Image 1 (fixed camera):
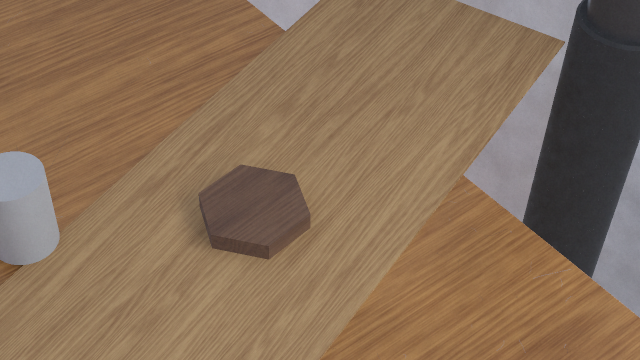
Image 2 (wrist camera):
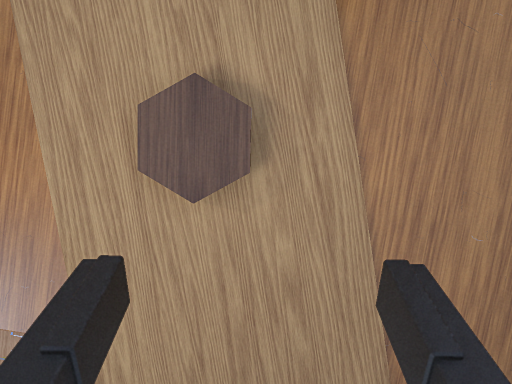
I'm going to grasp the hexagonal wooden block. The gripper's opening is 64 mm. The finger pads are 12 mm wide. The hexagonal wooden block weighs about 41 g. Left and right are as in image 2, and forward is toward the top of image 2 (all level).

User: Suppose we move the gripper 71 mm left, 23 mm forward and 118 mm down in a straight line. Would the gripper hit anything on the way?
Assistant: No
